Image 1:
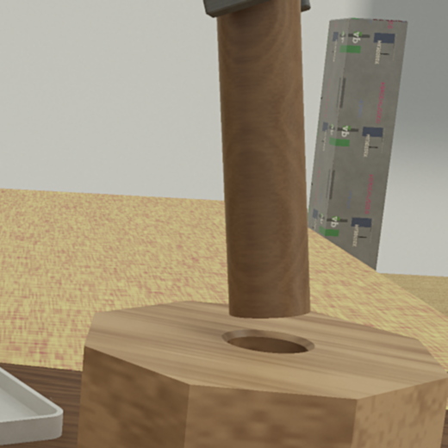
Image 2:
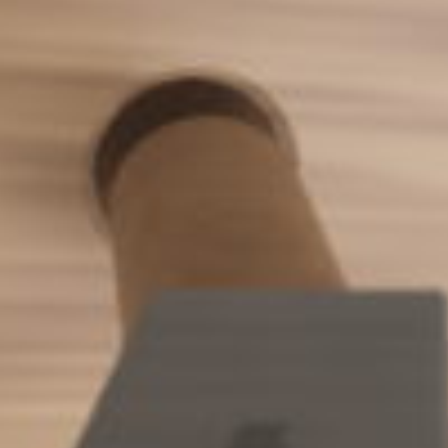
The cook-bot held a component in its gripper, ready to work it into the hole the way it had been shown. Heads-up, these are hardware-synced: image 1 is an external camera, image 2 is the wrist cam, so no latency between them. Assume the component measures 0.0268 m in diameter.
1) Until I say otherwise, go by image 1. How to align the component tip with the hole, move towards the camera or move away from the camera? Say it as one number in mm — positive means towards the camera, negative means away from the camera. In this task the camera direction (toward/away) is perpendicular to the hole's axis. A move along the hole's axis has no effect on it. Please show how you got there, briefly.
Image 1: tip at [269, 312], hole at [267, 341]
Image 2: tip at [208, 212], hole at [191, 174]
Let g be the gap along the axis, d the offset away from image 1's camera, and s the offset to the right in image 1
s ≈ -0.5 mm
In image 1 it looks 9.6 mm out along the axis: 0.97 g + 0.24 d = 9.6
In image 2 it looks 5.5 mm out along the axis: 0.37 g - 0.85 d + 0.36 s = 5.5
Solving: g = 10.4 mm, d = -2.1 mm
Answer: -2.1
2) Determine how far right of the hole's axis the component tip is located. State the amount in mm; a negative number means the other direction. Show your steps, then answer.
Tip at [269, 312], hole at [267, 341]
Gap along the axis ≈ 10.4 mm
Pushed straight in, it lands at [266, 342]
Its miss has a component of 1.4 px left
Scale that way ≈ 3.03 px/mm
Offset = 1.4 / 3.03 = 0.5 mm
Answer: -0.5
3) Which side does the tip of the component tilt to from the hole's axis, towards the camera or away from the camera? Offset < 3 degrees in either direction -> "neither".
Towards
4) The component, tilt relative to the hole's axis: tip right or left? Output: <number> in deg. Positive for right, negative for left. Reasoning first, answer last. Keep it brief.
Tip at [269, 312]
50 mm back along its center line: [263, 162]
If it were straight, that would be at [285, 162]
The difference has a component of 21.7 px left
At about 3.13 px/mm, that's 21.7 / 3.13 = 6.9 mm
Its back end leans asin(6.9 / 50) = 8° that way, so its tip points right
Answer: 8
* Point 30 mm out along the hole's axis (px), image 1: [277, 253]
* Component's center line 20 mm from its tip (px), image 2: [220, 258]
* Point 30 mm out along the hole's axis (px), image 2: [244, 247]
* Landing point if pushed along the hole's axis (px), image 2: [191, 189]
